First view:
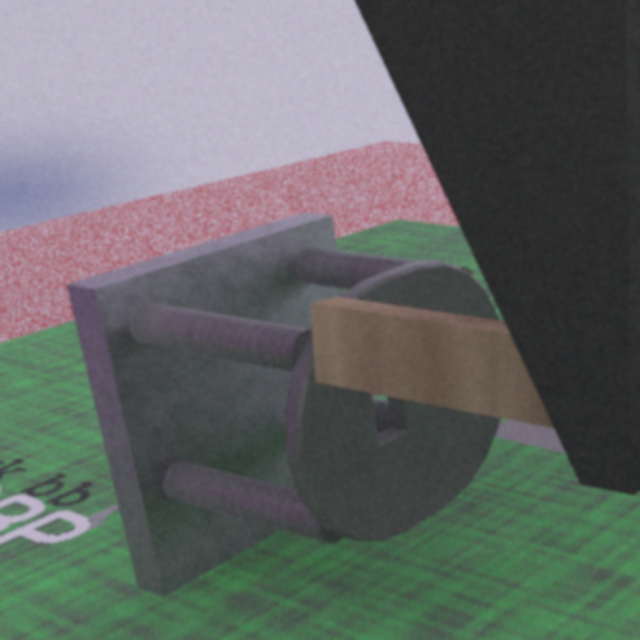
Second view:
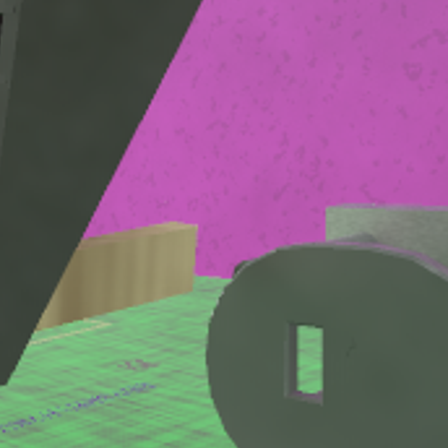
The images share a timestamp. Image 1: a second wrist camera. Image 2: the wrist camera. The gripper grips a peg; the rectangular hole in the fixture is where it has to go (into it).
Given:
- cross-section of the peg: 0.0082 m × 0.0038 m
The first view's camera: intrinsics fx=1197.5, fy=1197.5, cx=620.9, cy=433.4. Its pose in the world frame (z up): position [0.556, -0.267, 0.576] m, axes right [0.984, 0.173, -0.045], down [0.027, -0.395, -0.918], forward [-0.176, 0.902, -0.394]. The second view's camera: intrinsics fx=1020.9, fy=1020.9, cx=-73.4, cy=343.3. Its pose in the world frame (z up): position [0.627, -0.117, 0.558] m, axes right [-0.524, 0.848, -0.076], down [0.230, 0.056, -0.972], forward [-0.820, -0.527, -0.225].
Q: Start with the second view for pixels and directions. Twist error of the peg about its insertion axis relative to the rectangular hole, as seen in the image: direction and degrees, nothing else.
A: clockwise 6°

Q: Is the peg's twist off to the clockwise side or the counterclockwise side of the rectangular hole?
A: clockwise

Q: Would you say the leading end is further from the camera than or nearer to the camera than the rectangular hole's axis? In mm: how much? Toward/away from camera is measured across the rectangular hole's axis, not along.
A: further, 8 mm

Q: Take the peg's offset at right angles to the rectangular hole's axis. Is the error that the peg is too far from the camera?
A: Yes

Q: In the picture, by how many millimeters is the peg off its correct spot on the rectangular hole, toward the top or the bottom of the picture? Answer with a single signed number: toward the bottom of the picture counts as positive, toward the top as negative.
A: -16 mm

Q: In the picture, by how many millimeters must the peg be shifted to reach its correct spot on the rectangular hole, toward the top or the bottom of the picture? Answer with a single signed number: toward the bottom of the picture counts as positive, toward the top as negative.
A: +16 mm
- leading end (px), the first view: [325, 339]
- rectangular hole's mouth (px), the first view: [388, 402]
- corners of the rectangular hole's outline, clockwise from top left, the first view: [371, 373], [396, 361], [405, 429], [381, 442]
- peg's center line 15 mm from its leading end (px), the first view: [440, 358]
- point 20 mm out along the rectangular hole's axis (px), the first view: [528, 429]
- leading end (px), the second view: [183, 256]
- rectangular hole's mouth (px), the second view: [303, 362]
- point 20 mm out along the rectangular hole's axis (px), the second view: [196, 400]
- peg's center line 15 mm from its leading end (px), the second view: [99, 274]
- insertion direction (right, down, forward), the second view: [0.79, -0.20, 0.58]
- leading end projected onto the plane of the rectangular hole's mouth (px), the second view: [209, 250]
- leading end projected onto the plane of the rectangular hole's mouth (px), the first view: [289, 332]
